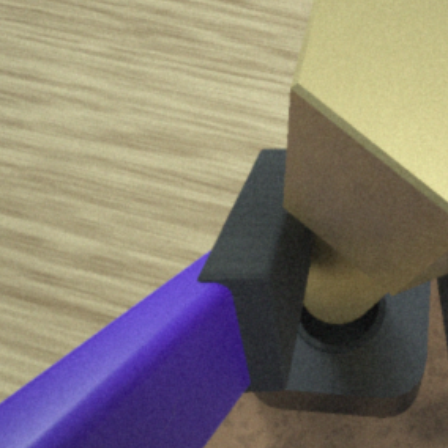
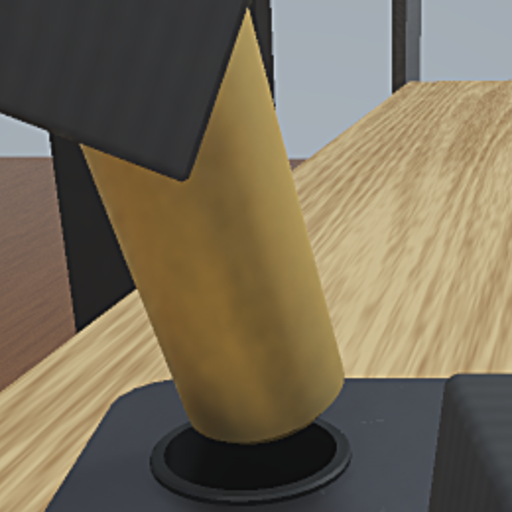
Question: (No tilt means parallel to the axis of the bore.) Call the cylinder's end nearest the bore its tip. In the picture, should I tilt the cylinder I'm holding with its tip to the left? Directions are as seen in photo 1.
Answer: No
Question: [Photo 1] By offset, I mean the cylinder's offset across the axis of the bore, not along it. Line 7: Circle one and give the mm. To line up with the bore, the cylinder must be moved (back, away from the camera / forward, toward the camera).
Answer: Forward, toward the camera, 2.7 mm
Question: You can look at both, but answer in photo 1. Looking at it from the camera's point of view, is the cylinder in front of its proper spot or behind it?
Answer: behind
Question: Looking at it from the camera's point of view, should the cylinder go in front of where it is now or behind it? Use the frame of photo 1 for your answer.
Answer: front
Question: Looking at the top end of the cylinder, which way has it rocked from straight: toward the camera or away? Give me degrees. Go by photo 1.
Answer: Toward the camera, 15°
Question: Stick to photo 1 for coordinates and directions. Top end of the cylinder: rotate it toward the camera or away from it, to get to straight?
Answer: Away
